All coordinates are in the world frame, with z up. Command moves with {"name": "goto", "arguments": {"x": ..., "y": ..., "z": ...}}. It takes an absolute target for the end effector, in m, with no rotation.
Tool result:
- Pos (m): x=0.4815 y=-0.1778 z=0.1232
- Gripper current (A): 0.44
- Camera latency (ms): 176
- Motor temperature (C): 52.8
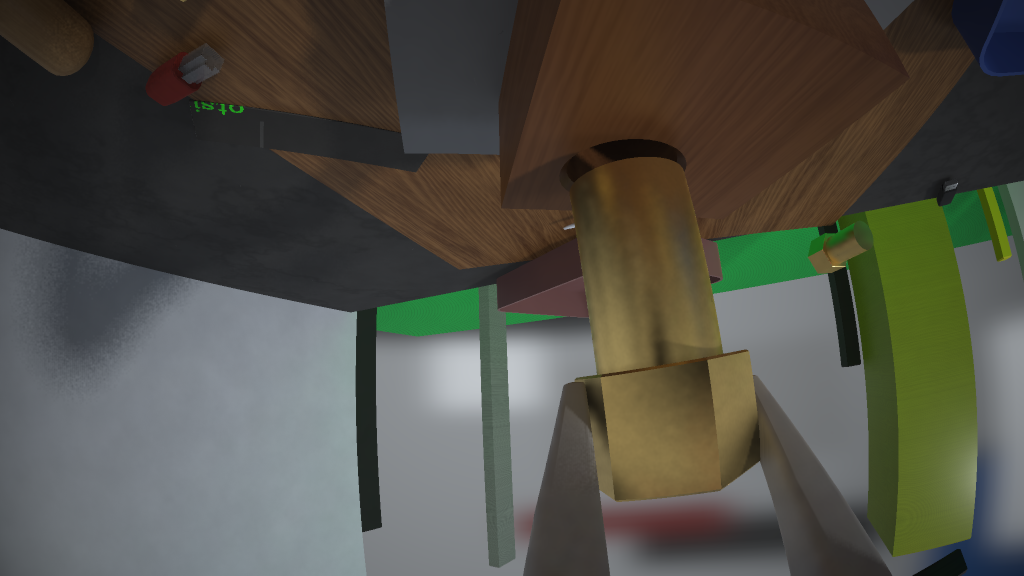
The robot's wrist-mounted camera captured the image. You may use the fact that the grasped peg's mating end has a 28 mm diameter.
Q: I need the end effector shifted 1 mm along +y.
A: {"name": "goto", "arguments": {"x": 0.4815, "y": -0.1768, "z": 0.1232}}
